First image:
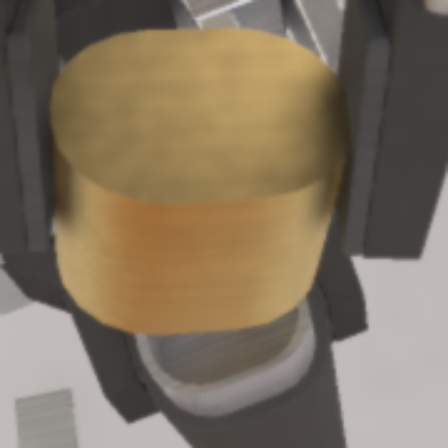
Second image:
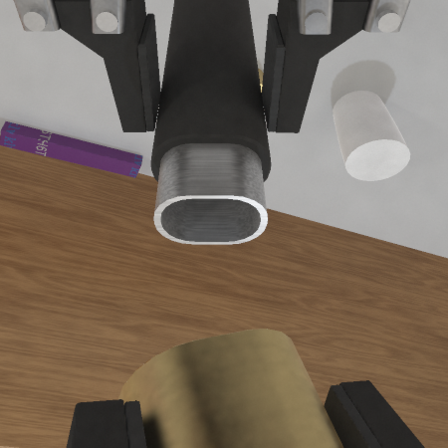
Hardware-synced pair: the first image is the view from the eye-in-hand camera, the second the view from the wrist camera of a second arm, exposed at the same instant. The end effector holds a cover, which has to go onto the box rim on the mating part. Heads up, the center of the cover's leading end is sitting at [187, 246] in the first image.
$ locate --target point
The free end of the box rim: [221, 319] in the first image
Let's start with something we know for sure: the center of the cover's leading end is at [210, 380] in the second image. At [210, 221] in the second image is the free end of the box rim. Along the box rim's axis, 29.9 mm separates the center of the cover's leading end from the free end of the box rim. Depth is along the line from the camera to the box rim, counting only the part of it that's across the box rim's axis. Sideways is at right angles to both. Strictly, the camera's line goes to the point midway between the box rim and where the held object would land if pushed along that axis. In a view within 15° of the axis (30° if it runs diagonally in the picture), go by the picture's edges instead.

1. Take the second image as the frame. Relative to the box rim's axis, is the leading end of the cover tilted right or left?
left
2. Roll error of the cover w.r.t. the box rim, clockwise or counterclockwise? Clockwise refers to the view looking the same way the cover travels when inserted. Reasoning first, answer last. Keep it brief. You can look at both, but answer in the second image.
Across its leading end, its midline runs from [117, 401] to [290, 362]
Matched to the box rim, that would run from [117, 412] to [293, 351]
So it's rolled about 11° clockwise
So: clockwise
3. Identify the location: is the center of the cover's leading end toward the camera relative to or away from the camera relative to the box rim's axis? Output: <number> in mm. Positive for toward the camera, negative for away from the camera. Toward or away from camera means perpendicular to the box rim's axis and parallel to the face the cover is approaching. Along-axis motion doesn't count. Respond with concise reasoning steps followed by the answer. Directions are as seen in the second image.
The second image: leading end at [210, 380], box rim at [210, 221]
The first image: leading end at [187, 246], box rim at [221, 319]
Let g be the gap along the axis, d the offset away from the second image's camera, and s the offset to the right in the second image
s ≈ 0.0 mm
In the second image it looks 25.0 mm out along the axis: 0.83 g + 0.55 d = 25.0
In the first image it looks 9.3 mm out along the axis: 0.32 g - 0.95 d - 0.06 s = 9.3
Solving: g = 29.9 mm, d = 0.3 mm
So: -0.3
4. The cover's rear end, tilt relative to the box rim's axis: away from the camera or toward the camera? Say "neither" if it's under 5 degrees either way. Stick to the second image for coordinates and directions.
toward
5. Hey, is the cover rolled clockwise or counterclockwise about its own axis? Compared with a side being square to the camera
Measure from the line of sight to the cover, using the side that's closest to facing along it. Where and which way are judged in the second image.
clockwise
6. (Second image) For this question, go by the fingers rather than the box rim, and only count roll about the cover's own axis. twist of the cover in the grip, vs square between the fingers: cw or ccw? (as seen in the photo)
ccw
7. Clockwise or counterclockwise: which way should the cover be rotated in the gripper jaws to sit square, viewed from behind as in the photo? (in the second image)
Clockwise
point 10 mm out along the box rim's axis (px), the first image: [211, 298]
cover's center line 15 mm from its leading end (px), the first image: [196, 160]
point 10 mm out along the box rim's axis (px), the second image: [210, 265]
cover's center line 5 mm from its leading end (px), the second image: [219, 413]
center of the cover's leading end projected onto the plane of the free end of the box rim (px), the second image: [210, 221]
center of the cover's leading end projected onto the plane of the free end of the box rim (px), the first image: [221, 320]
